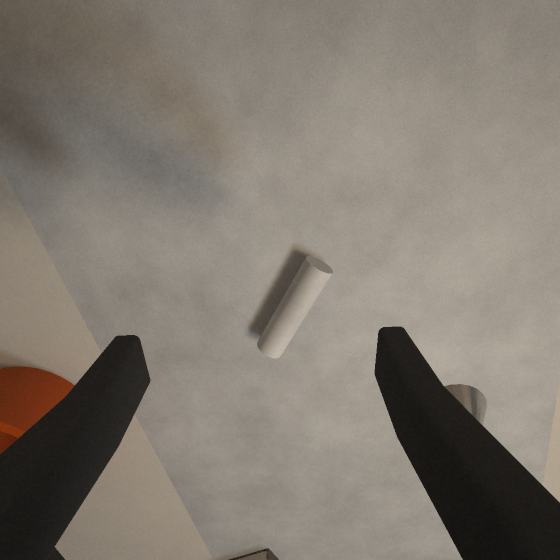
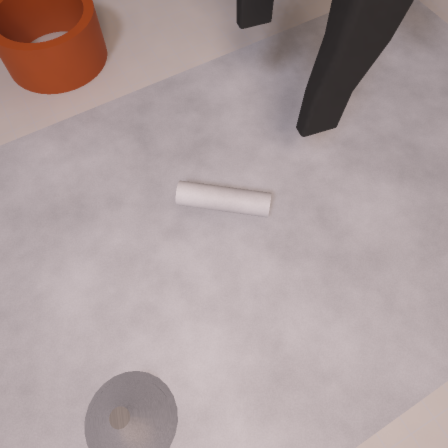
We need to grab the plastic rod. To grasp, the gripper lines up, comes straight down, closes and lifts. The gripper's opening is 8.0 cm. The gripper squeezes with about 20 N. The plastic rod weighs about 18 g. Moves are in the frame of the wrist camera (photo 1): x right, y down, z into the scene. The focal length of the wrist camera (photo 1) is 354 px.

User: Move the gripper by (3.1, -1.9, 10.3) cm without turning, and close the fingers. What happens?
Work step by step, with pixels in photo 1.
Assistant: Open fingertips: (254, 294) and (380, 290)
Their height above the table: 1.0 cm
Way in: clear.
The fingers overlap it by 0.9 cm from their tips.
Width at the pads: 2.7 cm
Once gripped, the pads press on it head-on.
Weight: about 18 g
Center of mass: (293, 309), 1.3 cm horizontally from the middle of where it's gripped
The pads can hold that.
Answer: It's held firmly, and lifts cleanly.
